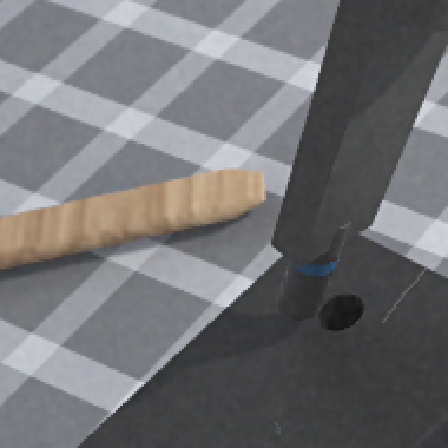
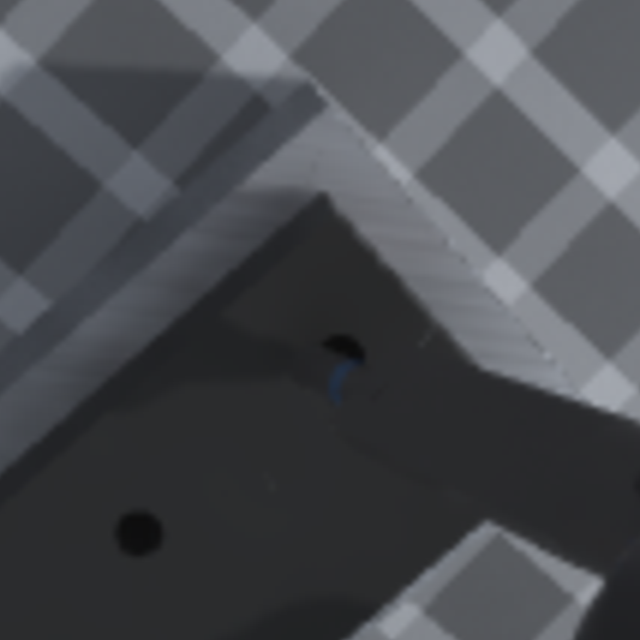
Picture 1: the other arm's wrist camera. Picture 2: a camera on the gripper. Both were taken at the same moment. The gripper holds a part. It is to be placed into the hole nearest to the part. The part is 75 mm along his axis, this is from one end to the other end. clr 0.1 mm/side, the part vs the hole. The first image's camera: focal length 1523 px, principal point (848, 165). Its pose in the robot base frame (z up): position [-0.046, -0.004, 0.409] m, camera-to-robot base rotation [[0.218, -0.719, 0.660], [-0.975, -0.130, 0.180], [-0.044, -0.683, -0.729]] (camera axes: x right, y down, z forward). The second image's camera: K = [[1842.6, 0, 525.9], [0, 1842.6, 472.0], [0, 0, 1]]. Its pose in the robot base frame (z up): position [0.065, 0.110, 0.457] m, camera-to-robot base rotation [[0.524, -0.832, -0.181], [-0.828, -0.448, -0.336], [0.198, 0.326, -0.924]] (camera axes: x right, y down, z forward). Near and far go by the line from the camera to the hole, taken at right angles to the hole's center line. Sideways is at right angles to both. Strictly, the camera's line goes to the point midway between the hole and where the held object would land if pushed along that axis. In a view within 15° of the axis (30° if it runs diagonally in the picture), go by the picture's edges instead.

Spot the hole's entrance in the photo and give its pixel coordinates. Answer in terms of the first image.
(340, 312)
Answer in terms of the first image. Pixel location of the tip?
(297, 304)
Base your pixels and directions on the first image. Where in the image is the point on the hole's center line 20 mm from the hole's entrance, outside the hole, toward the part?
(276, 177)
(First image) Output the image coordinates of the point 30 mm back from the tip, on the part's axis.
(376, 81)
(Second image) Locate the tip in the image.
(306, 365)
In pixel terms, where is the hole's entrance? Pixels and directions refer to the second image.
(340, 358)
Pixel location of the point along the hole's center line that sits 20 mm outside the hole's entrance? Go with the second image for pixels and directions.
(365, 422)
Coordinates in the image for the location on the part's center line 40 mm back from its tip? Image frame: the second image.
(601, 492)
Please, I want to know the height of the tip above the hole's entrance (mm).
2.5 mm
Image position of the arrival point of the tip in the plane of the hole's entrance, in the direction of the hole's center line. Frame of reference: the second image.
(304, 358)
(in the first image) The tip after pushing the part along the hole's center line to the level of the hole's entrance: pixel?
(305, 320)
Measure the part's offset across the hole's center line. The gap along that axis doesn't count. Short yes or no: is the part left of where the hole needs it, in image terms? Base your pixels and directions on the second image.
Yes
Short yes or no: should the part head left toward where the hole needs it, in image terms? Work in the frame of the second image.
No
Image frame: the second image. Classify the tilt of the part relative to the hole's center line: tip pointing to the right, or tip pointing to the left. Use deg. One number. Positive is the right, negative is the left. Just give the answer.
-27.3
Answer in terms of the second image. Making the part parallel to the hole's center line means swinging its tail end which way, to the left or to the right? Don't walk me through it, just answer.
Left
